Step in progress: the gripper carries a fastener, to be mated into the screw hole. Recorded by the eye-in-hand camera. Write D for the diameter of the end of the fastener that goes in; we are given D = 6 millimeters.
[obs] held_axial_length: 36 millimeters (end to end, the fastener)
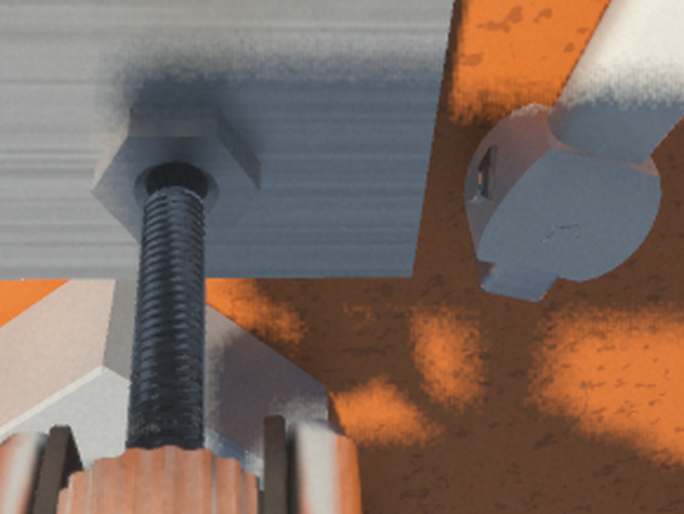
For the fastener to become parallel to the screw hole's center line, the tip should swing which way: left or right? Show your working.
Tip at (174, 207)
20 mm back along its center line: (167, 383)
If it were straight, that would be at (156, 384)
The difference has a component of 11.6 px right
At about 12.86 px/mm, that's 11.6 / 12.86 = 0.9 mm
Its back end leans asin(0.9 / 20) = 3° that way, so its tip points left
=> right
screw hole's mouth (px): (176, 192)
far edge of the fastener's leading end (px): (172, 229)
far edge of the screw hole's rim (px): (174, 215)
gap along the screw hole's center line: 2.1 mm
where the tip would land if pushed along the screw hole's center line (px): (176, 192)
